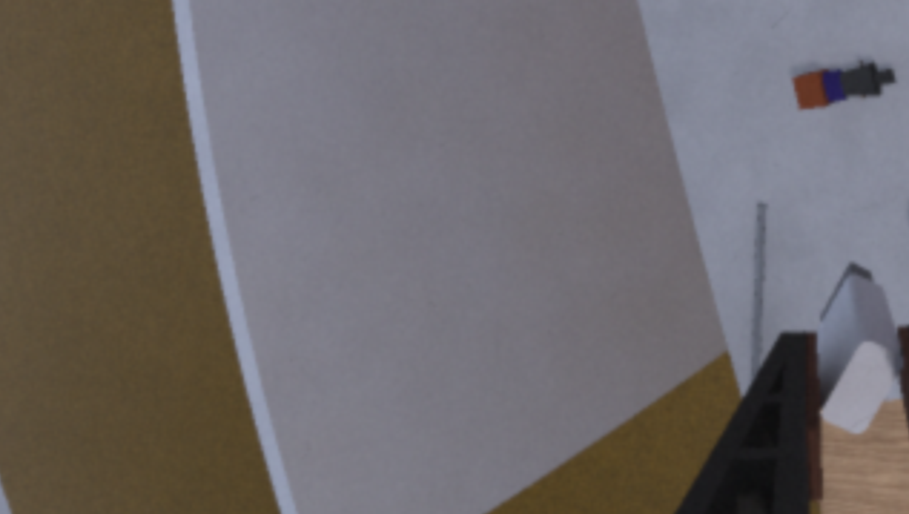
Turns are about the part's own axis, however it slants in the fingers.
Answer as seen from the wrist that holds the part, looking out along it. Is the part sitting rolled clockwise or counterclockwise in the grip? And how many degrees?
Clockwise, 30°
